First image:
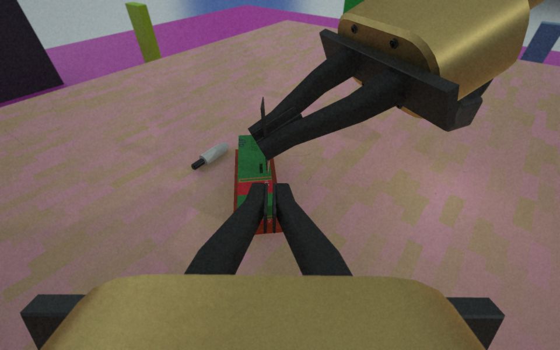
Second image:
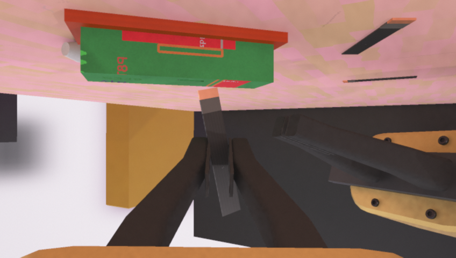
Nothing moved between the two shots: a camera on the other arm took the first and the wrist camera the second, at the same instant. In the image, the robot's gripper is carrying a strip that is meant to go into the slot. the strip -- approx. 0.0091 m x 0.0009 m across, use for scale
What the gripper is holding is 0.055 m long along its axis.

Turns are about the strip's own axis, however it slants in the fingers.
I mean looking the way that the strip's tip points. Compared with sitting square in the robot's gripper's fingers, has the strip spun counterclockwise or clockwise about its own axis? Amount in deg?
Clockwise, 28°
